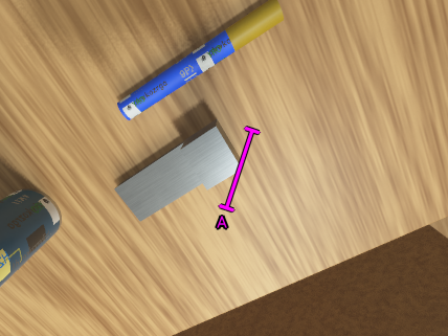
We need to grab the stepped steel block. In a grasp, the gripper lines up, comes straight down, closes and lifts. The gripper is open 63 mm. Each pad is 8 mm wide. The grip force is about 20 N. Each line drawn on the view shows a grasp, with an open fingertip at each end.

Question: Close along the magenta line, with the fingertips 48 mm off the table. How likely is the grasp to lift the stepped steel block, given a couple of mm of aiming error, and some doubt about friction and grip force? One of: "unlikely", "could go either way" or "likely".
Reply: unlikely
